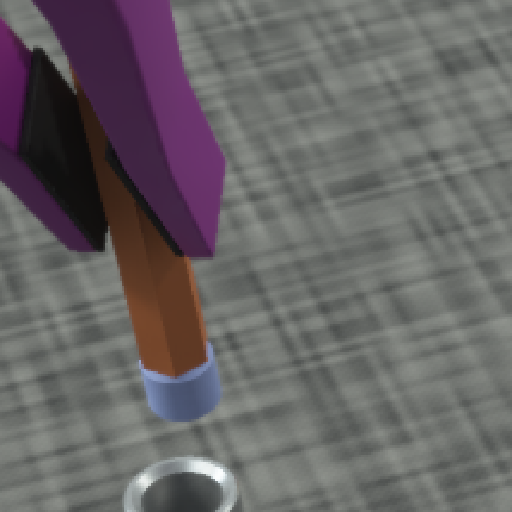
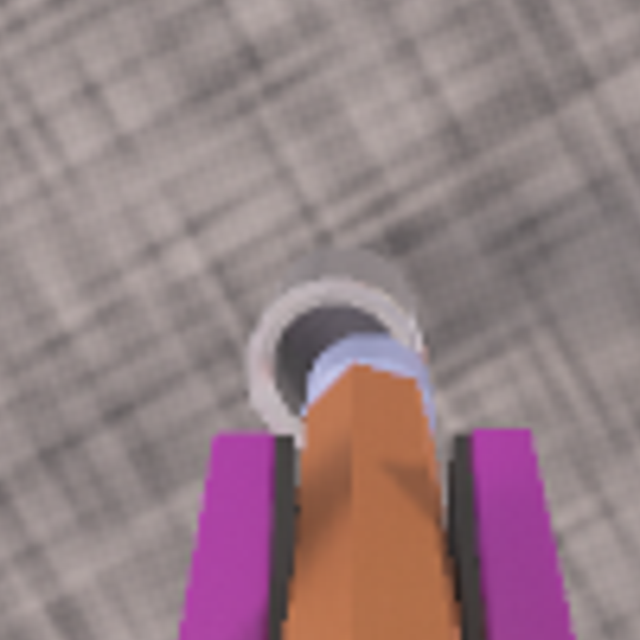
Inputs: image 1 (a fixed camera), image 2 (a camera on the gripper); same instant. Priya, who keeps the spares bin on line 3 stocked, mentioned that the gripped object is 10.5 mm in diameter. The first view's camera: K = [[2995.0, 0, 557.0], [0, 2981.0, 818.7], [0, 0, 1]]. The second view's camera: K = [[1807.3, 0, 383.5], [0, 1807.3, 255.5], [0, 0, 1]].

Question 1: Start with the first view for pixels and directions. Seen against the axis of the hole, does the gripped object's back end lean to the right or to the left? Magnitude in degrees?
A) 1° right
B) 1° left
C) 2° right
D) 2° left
D

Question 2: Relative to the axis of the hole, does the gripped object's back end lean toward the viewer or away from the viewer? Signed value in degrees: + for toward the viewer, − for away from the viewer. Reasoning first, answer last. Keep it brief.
If it were straight, the gripped object would be seen about 53° from end-on
It's seen about 46° from end-on
Its back end leans 53 - 46 = 7° toward the viewer, so its leading end points away from the viewer
Answer: 7

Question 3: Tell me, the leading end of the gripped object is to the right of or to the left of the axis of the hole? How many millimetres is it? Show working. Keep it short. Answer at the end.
Leading end at [186, 400], hole at [181, 491]
Gap along the axis ≈ 16.8 mm
Pushed straight in, it lands at [202, 491]
Its miss has a component of 21.1 px to the right
Scale that way ≈ 6.85 px/mm
Offset = 21.1 / 6.85 = 3.1 mm
Answer: Right, 3.1 mm
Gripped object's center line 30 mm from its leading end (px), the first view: [149, 242]
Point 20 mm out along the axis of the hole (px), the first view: [160, 383]
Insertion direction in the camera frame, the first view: [0.05, 0.69, 0.72]
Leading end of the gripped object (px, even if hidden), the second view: [369, 391]
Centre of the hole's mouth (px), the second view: [335, 369]
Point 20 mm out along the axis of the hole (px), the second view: [331, 403]
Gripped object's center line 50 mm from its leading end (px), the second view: [376, 625]
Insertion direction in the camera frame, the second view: [-0.01, -0.08, 1.00]
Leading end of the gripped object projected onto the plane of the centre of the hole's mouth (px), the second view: [369, 364]
